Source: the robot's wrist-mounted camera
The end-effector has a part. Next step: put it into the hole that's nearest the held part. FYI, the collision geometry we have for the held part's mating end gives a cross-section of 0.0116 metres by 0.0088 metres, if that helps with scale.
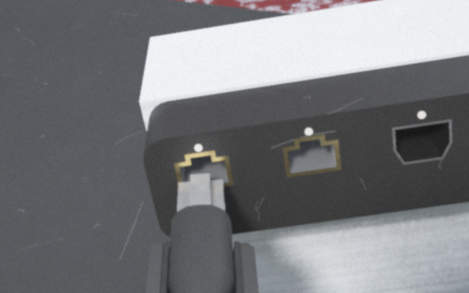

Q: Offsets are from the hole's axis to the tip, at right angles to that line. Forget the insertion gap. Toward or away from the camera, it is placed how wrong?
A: Too far away from the camera

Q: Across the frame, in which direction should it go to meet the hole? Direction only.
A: right

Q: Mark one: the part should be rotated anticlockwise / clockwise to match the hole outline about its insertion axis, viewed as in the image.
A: anticlockwise

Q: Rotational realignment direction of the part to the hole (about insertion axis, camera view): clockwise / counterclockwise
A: counterclockwise
